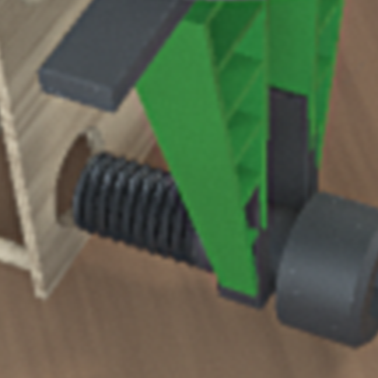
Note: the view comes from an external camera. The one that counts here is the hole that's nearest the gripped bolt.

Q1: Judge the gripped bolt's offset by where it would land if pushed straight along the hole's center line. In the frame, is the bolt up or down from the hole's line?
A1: It's down from the line in the frame.
